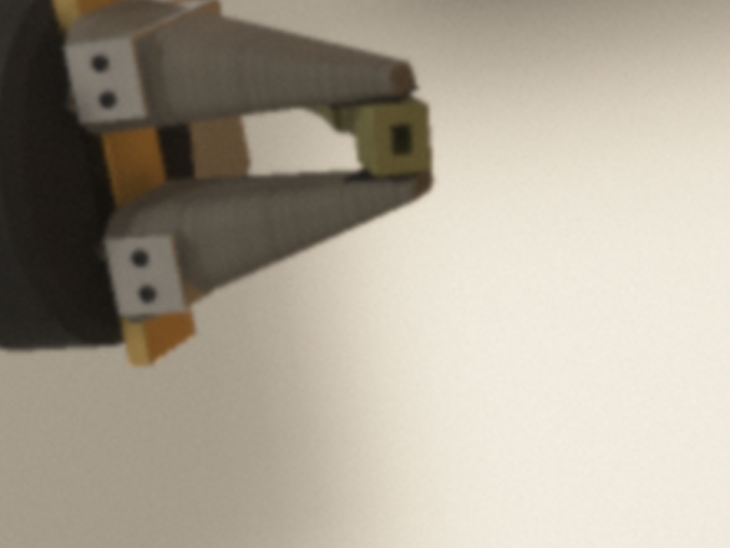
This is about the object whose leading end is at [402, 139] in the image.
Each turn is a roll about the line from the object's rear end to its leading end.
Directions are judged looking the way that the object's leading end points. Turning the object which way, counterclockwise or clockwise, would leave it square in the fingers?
clockwise

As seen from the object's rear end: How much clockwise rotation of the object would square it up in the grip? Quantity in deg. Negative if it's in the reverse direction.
6
